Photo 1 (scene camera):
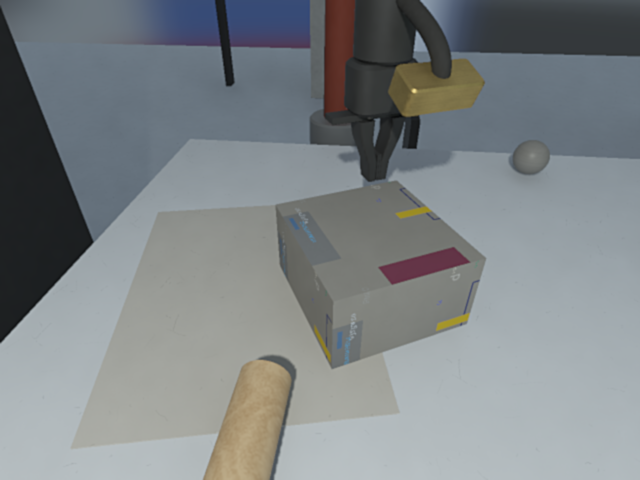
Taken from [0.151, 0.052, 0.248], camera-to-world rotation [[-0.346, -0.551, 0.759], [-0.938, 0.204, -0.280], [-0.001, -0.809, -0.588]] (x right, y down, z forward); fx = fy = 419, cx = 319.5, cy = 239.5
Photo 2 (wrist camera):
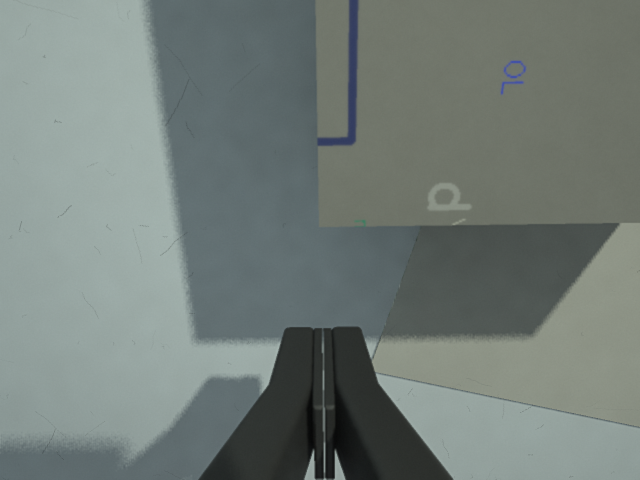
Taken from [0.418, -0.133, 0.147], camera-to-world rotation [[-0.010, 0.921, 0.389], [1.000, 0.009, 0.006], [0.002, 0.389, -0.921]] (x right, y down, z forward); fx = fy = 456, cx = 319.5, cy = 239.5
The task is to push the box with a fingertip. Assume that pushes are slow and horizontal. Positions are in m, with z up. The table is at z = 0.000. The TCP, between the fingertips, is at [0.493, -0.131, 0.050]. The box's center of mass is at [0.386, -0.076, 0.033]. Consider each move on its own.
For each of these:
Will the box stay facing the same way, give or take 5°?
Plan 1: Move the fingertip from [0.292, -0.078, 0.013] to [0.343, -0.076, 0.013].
Yes.
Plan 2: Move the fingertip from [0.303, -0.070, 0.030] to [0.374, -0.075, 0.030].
Yes.
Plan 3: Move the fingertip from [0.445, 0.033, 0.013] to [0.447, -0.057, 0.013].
No.
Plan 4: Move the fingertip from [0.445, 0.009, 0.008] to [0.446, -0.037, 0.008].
No.
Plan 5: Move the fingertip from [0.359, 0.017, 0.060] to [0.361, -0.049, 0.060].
No.
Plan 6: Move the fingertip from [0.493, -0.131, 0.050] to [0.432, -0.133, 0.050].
No.
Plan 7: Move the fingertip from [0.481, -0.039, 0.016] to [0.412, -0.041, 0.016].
No.
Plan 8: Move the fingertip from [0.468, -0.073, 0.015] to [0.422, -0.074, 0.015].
Yes.
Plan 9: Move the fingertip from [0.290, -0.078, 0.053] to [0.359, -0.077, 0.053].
Yes.
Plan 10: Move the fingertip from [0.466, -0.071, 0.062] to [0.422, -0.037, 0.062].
No.
